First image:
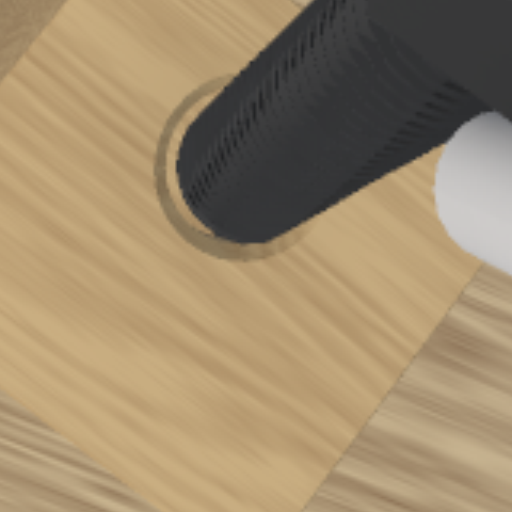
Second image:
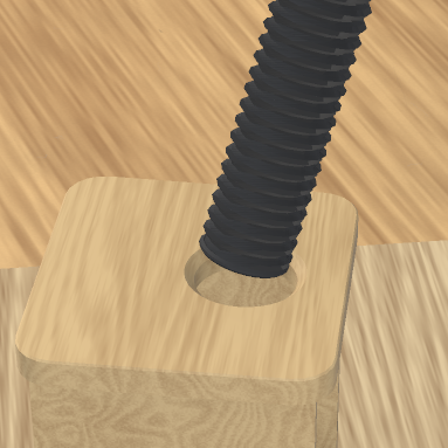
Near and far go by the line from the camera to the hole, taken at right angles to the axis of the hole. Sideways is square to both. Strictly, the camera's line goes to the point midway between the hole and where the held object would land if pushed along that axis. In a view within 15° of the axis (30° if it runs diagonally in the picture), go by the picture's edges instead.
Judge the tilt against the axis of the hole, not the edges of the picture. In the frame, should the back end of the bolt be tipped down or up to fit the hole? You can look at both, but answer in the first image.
down
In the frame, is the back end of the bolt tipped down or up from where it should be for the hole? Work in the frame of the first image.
up
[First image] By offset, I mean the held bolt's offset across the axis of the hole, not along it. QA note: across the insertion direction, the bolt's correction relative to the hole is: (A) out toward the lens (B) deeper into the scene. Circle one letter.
B
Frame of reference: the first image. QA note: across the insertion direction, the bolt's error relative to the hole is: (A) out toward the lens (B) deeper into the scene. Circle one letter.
A
